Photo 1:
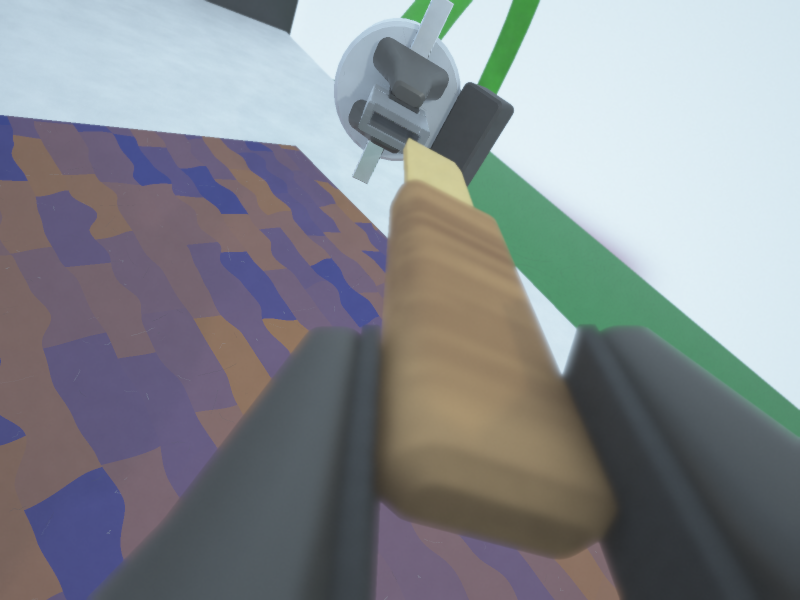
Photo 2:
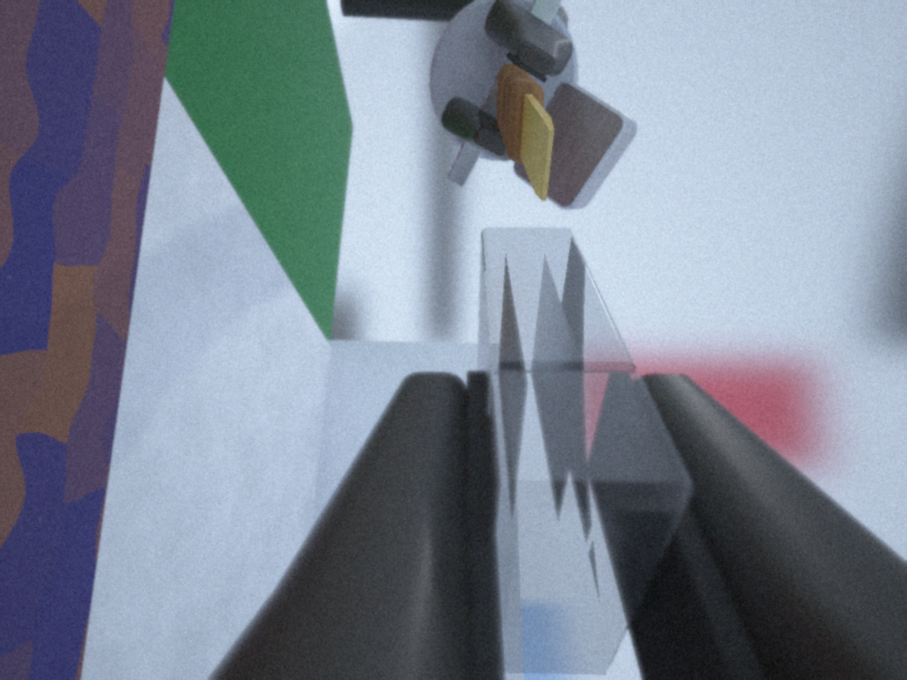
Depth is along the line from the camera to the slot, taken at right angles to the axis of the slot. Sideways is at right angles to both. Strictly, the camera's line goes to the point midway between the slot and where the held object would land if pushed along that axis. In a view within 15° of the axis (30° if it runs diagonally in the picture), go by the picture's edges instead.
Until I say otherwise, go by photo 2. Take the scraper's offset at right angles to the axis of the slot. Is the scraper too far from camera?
No
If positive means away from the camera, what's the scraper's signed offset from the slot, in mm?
-3 mm
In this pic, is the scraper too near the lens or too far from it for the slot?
Too near
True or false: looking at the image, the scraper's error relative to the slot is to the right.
True
